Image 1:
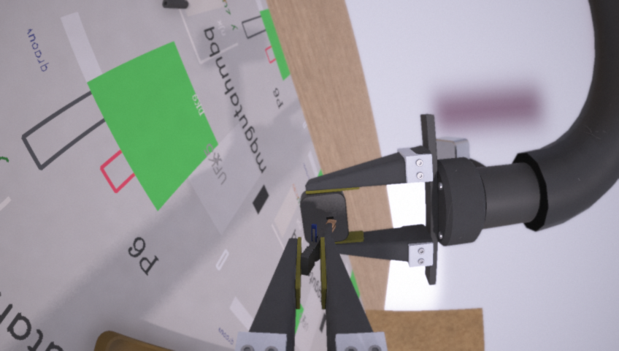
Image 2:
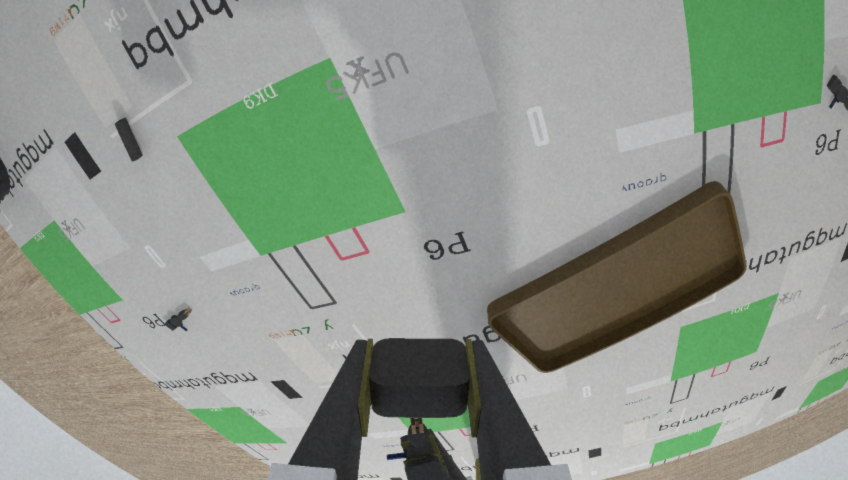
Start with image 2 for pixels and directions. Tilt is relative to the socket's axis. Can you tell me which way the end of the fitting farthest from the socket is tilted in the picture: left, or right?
Right

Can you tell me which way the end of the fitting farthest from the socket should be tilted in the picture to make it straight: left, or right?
Left

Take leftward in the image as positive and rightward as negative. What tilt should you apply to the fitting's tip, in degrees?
-2.9°

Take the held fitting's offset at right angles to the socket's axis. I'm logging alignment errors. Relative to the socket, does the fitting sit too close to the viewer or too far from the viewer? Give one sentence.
It sits too close to the viewer.

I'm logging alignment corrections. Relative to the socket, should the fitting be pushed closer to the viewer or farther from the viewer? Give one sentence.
It should be pushed farther from the viewer.

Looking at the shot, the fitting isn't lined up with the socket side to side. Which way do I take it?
Right

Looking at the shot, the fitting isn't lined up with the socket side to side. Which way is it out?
Left

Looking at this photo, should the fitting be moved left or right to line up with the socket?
It should be moved right.

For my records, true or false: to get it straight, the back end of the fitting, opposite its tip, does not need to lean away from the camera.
True

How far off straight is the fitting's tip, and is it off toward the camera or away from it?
20.1°, toward the camera
